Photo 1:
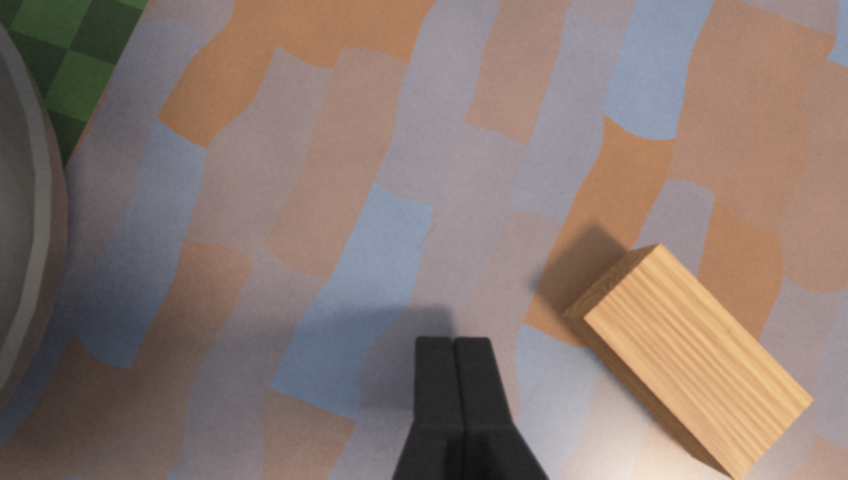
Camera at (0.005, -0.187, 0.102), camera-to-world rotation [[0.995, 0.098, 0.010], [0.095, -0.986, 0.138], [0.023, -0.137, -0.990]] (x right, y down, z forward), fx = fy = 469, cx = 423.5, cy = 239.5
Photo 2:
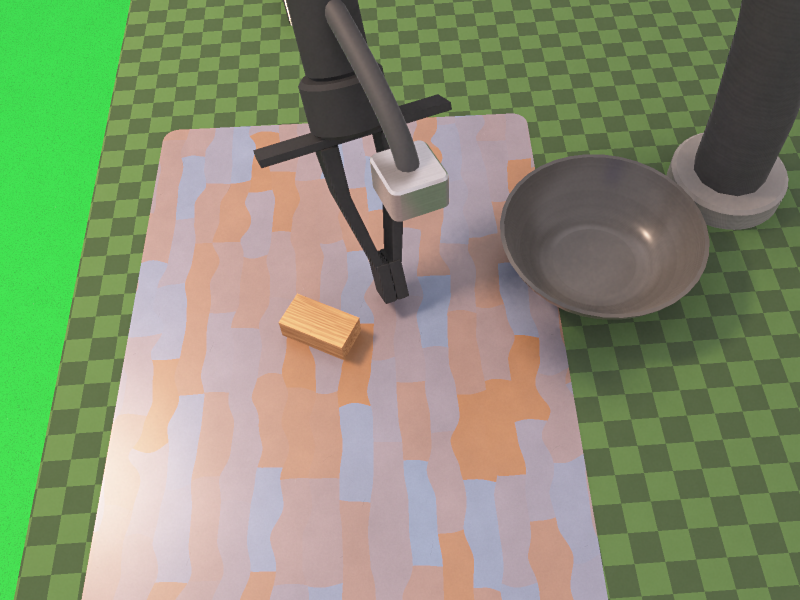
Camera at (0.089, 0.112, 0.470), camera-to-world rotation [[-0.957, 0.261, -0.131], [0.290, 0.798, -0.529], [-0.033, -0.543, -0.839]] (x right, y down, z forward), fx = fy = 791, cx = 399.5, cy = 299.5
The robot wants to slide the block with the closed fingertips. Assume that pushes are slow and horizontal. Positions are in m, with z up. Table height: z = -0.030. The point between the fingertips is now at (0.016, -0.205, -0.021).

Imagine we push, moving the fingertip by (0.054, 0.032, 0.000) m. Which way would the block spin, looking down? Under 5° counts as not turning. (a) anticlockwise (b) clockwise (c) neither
b

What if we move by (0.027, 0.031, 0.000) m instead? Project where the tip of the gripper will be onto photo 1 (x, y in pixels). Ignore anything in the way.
(563, 269)
